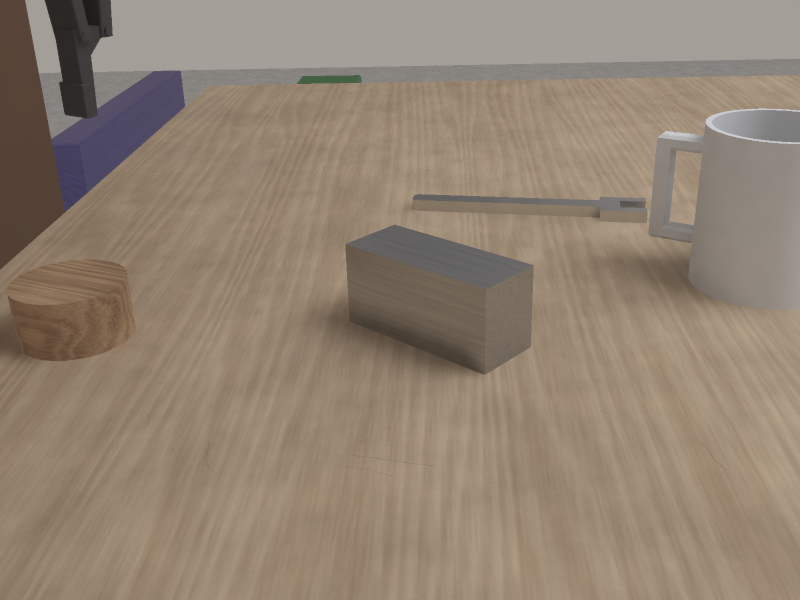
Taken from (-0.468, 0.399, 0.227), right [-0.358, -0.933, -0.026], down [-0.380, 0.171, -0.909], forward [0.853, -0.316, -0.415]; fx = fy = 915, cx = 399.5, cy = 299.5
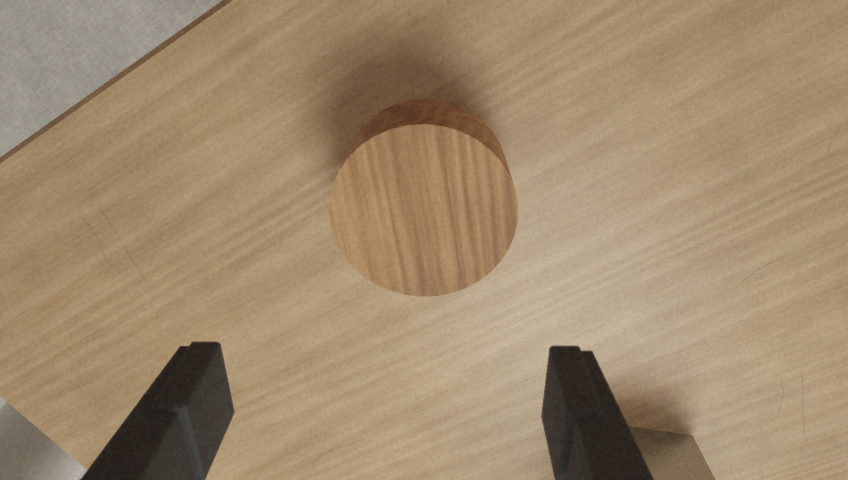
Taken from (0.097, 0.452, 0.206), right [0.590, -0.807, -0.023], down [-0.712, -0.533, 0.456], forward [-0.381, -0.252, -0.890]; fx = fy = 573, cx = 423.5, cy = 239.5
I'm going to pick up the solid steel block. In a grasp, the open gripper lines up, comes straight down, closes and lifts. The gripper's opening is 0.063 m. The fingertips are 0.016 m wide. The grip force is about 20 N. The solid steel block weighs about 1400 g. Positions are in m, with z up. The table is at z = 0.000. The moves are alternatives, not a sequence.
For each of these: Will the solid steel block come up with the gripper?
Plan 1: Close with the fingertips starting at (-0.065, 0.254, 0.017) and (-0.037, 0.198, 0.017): Yes
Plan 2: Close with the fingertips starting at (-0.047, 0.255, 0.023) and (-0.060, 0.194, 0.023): No
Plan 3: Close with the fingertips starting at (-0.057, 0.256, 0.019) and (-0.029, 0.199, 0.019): Yes
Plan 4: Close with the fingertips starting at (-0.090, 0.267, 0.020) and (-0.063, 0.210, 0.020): No
